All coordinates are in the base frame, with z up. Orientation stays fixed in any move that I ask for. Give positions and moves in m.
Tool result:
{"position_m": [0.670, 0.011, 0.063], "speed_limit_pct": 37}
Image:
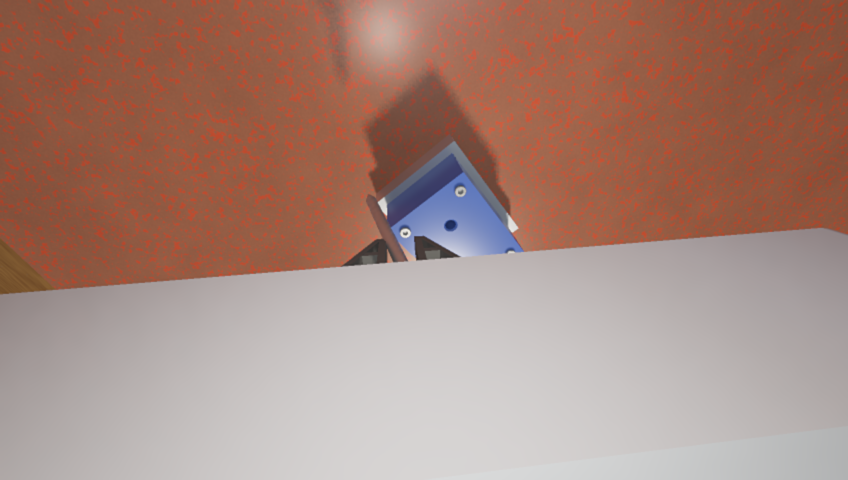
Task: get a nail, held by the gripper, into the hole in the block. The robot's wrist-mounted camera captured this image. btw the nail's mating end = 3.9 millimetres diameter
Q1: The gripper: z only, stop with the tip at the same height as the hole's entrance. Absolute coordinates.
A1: [0.670, 0.011, 0.062]
